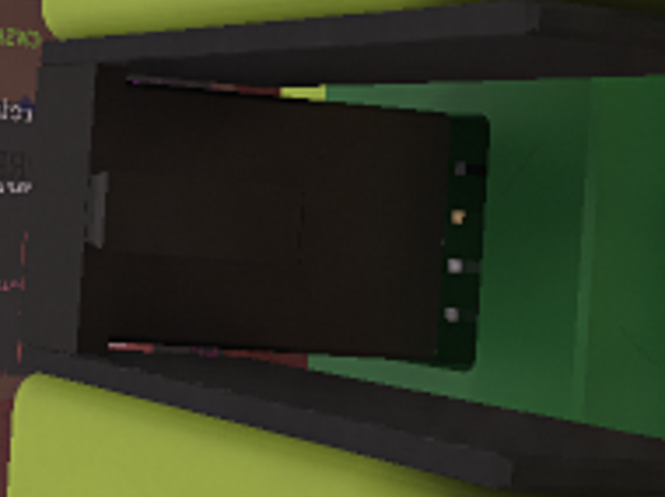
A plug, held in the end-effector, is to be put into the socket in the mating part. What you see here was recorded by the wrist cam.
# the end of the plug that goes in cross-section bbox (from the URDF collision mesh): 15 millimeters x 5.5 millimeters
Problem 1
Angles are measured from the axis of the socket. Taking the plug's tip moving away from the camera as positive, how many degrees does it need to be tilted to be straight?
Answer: 7.1°

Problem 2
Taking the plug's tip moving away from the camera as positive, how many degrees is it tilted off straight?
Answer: -7.1°
